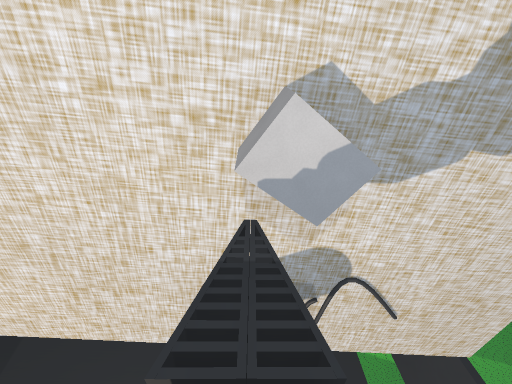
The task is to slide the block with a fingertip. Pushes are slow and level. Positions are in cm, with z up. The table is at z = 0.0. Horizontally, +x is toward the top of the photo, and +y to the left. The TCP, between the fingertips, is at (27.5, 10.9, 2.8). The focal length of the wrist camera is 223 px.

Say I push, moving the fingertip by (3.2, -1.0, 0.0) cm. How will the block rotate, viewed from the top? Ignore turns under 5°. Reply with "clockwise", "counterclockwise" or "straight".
clockwise

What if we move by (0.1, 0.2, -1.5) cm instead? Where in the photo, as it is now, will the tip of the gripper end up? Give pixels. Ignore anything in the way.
(247, 210)

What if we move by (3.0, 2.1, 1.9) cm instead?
(200, 200)

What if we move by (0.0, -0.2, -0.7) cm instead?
(253, 218)
